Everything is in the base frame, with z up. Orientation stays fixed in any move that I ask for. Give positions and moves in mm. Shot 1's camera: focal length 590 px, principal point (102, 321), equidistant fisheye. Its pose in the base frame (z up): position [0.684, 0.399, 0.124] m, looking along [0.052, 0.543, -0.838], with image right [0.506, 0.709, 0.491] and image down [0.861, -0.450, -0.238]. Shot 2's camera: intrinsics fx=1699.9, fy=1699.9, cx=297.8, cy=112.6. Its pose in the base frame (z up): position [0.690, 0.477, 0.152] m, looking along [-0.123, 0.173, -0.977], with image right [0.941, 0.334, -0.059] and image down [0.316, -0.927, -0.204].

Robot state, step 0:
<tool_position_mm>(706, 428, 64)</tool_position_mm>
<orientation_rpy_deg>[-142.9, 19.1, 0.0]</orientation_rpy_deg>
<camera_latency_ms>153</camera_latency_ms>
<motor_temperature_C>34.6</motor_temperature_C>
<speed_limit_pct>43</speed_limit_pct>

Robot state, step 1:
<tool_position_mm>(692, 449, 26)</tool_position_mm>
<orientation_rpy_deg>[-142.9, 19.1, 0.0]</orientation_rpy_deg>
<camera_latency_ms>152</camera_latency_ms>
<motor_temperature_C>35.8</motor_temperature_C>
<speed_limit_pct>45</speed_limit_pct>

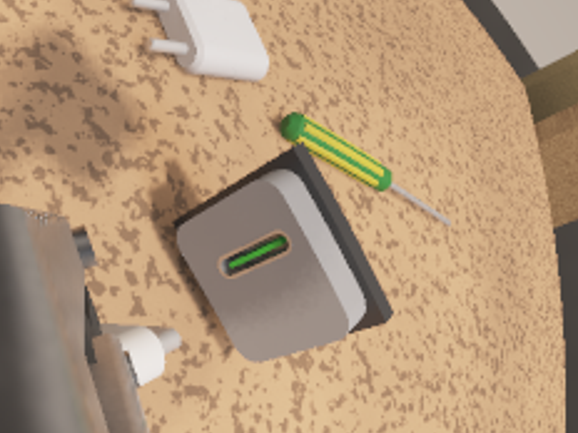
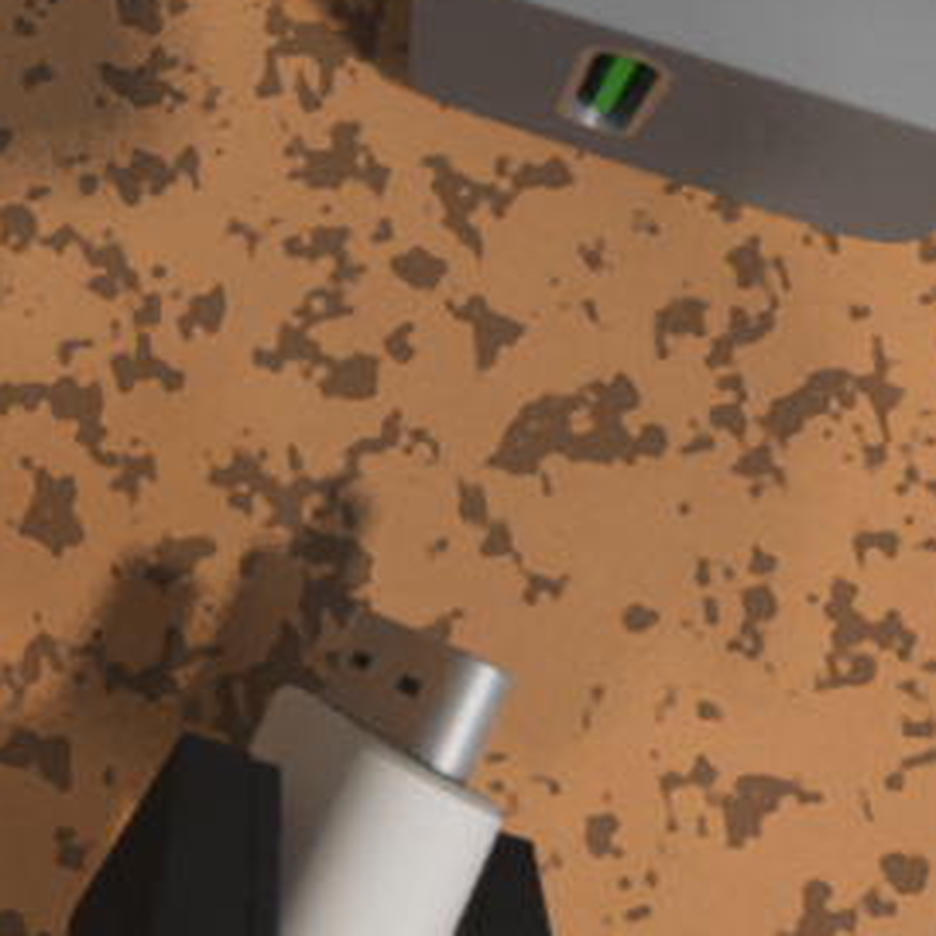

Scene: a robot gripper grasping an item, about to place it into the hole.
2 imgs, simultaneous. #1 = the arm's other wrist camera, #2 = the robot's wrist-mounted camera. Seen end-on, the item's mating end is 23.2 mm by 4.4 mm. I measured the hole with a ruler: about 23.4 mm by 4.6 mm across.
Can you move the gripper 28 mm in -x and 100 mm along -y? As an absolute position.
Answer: (664, 349, 26)
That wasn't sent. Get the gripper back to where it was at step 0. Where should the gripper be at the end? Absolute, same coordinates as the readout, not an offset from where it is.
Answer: (706, 428, 64)
